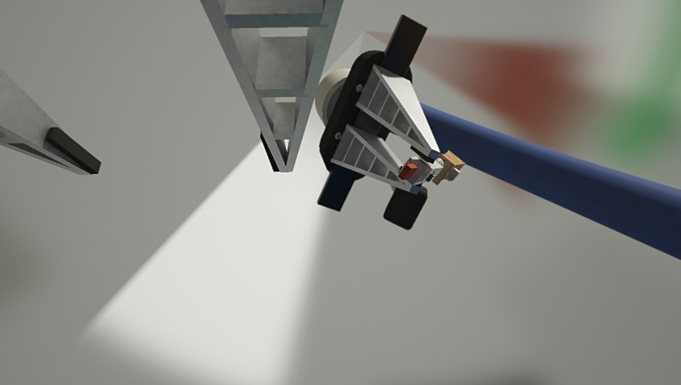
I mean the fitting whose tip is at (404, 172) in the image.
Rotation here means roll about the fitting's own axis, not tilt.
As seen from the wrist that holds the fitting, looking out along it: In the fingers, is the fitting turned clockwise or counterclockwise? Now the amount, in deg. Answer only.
11° counterclockwise
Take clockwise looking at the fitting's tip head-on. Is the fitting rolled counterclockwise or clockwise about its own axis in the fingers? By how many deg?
11° clockwise
